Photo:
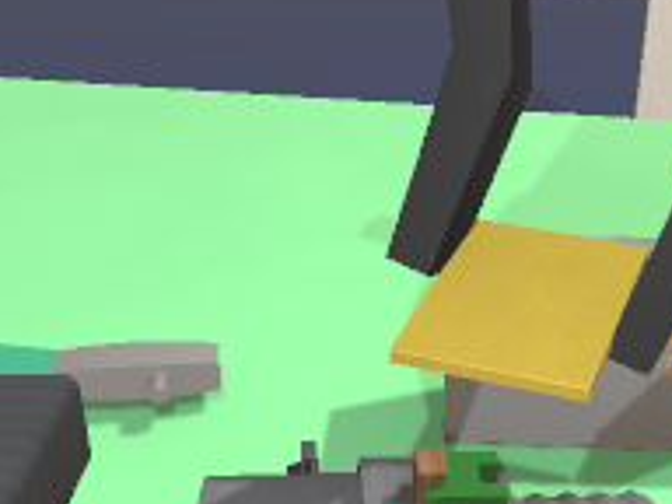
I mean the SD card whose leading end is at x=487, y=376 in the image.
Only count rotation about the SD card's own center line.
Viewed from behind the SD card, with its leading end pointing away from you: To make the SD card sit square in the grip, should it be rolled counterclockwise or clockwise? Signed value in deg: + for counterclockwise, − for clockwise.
16

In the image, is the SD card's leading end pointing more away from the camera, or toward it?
Toward
